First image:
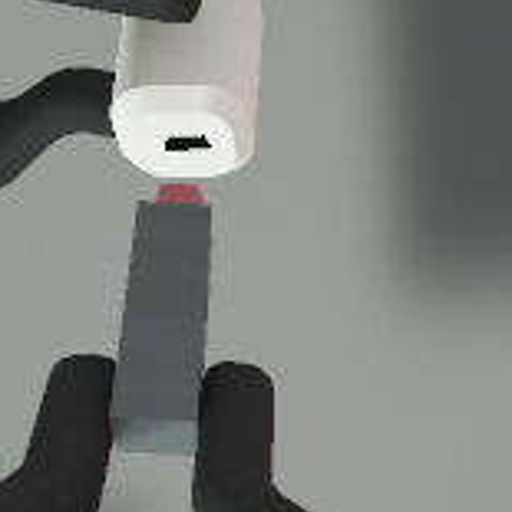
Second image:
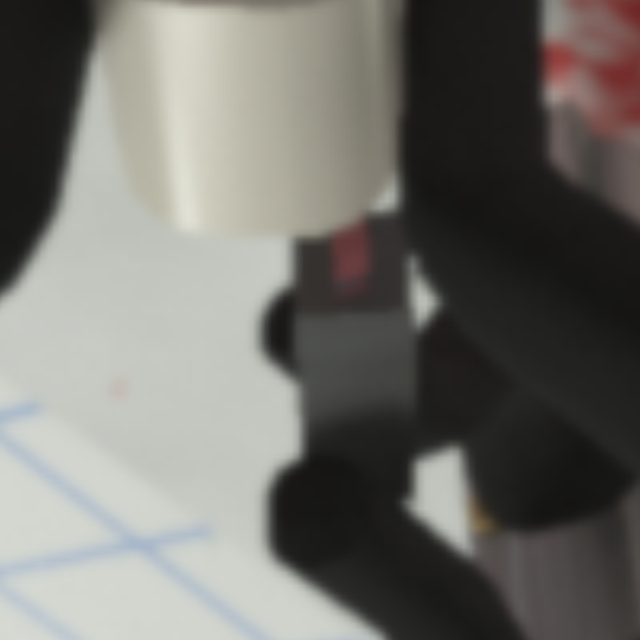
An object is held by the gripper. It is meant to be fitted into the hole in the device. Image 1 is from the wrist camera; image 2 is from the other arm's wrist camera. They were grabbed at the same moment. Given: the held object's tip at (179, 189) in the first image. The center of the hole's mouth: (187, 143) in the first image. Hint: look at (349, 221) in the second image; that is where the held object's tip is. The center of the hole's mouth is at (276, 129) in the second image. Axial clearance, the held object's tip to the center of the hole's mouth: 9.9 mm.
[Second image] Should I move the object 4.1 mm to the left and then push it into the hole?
Not yet. Roll the object 7 degrees anticlockwise, as seen from its rear end. Then make that move, and guide it straight in.
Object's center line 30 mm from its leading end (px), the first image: (155, 434)
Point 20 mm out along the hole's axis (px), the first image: (173, 286)
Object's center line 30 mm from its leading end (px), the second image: (357, 452)
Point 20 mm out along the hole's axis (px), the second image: (290, 311)
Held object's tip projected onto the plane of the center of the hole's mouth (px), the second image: (345, 126)
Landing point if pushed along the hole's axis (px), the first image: (186, 119)

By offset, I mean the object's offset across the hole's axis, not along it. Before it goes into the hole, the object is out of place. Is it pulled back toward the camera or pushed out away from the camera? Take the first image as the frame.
Pulled back

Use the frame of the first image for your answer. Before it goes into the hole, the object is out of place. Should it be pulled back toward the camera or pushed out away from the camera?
Pushed out
